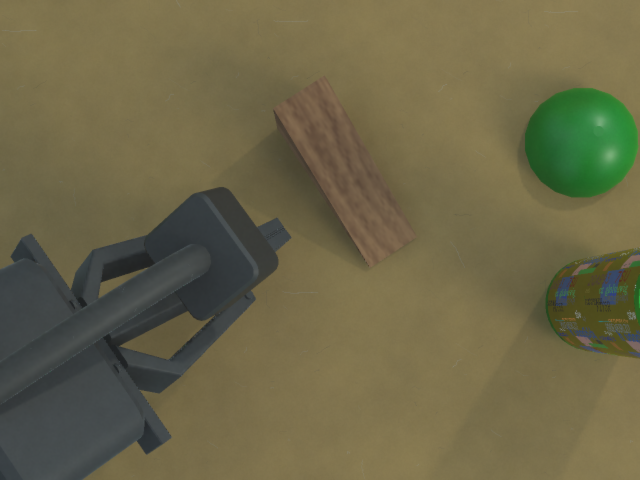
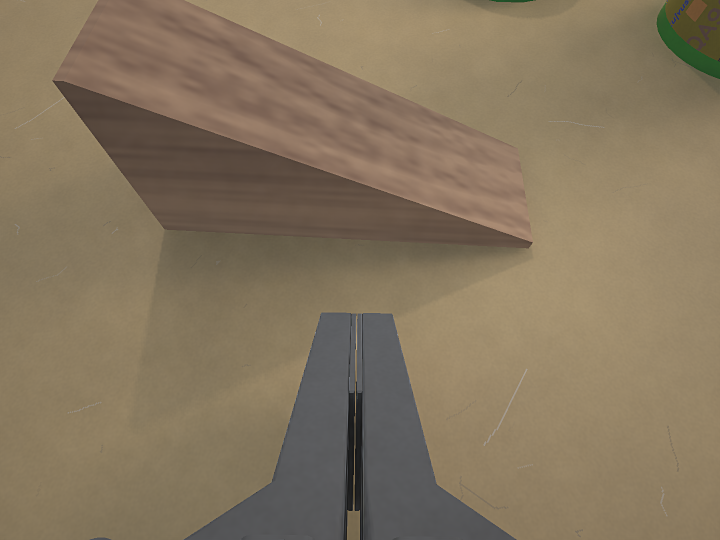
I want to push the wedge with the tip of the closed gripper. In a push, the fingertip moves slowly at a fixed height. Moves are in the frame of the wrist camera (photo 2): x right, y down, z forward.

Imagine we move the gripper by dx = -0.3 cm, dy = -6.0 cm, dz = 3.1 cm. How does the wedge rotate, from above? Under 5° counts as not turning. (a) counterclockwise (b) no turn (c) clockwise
a

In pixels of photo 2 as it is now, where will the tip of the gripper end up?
(344, 122)

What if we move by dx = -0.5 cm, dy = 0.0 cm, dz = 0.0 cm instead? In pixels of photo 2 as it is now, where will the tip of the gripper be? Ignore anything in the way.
(333, 362)

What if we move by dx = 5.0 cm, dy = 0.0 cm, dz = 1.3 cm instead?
(571, 351)
